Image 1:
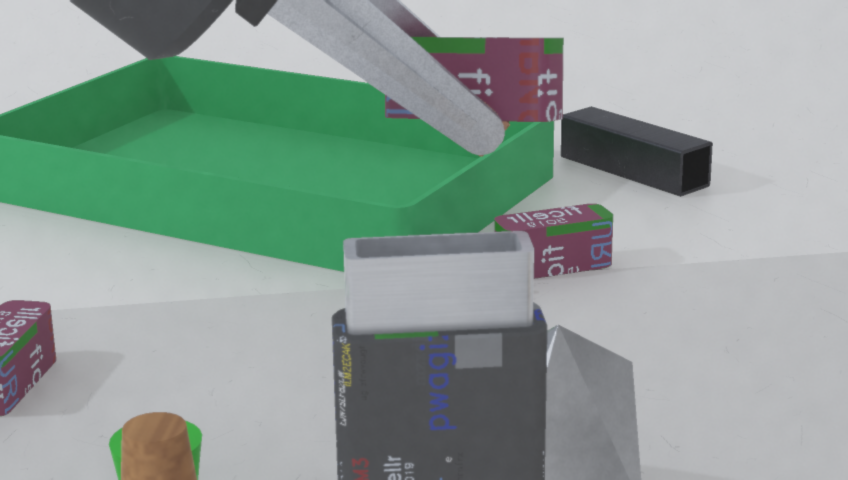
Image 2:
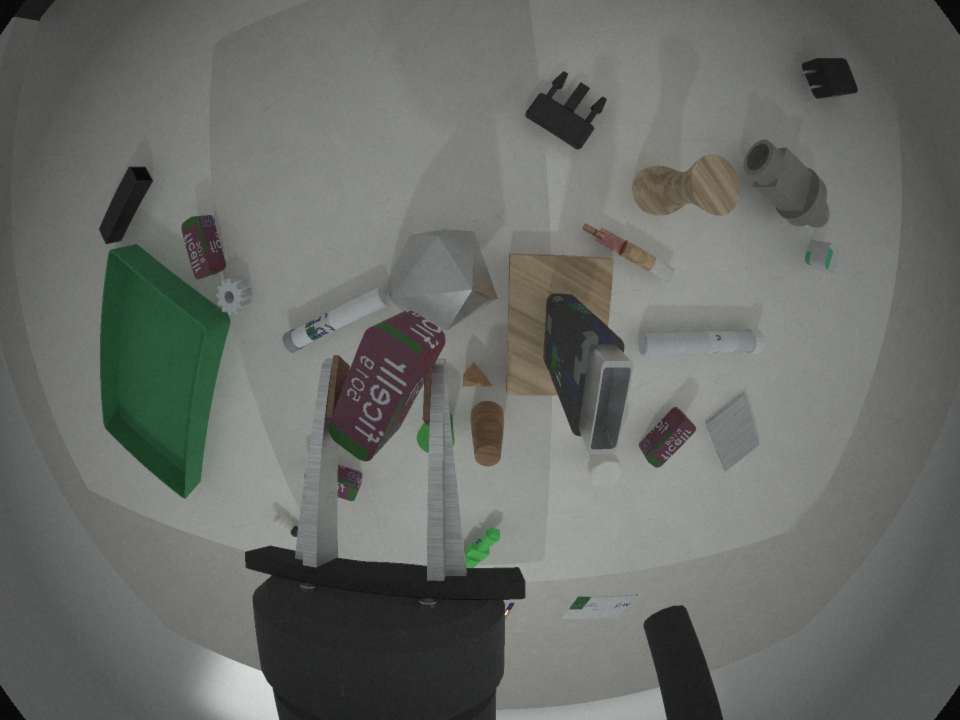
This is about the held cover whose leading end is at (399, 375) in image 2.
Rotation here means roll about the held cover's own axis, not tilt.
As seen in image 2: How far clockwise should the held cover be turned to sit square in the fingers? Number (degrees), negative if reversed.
-30
